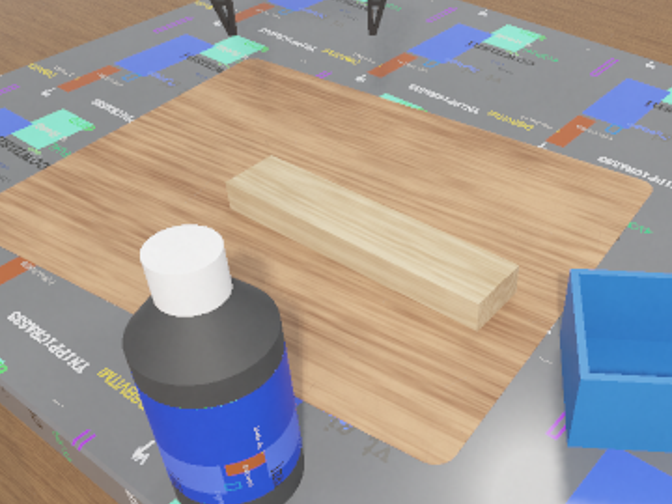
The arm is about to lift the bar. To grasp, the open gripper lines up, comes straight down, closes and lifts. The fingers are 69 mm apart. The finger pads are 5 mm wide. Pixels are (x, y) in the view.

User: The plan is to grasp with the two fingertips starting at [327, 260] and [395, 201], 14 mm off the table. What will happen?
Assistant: It's held firmly, and lifts cleanly.
